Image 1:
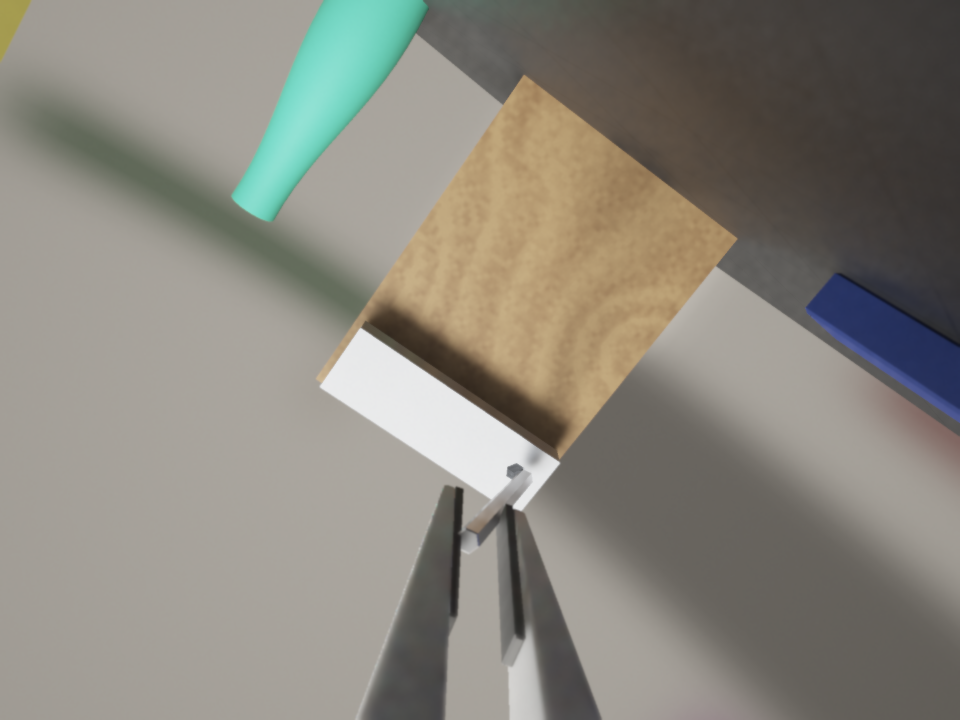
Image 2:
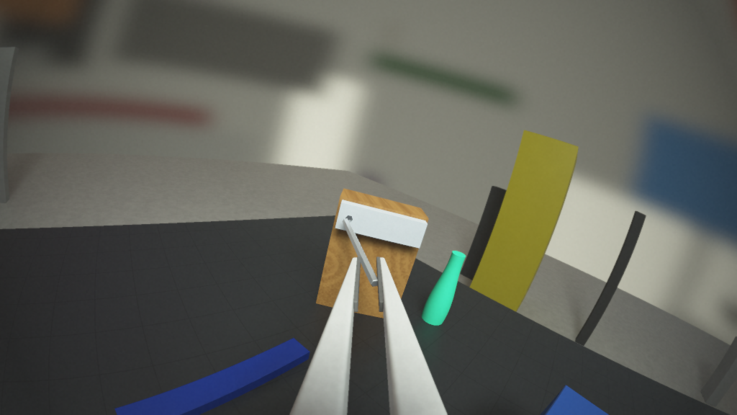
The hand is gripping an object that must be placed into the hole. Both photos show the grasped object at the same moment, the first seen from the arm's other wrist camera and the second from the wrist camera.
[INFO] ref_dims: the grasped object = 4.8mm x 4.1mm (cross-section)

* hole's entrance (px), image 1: [515, 472]

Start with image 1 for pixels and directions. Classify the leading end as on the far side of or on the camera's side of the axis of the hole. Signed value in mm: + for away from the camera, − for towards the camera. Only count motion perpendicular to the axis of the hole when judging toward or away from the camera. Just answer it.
0.5

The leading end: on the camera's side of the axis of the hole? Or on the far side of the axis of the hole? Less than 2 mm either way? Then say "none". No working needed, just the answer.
none
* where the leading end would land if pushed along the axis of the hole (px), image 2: [345, 219]
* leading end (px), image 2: [345, 221]

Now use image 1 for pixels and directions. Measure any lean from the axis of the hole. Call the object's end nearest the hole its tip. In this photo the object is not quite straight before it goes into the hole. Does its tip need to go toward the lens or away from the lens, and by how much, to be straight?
Toward the lens, 16.7°
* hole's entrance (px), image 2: [349, 218]

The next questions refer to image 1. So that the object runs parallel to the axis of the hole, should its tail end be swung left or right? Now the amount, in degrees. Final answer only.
9.6° right
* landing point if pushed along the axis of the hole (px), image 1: [524, 473]
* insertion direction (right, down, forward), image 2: [0.00, -0.25, 0.97]
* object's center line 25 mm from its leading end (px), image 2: [353, 239]

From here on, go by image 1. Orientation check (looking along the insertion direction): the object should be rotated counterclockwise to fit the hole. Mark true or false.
False

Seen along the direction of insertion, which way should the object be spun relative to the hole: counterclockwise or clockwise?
It should be spun clockwise.
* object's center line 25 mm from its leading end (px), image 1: [509, 495]
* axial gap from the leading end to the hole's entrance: 3.2 mm
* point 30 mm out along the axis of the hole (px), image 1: [520, 526]
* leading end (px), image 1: [524, 478]

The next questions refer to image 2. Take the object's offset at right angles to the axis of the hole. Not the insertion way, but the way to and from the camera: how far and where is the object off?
1.1 mm too far from the camera

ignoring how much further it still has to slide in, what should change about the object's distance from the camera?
make it closer
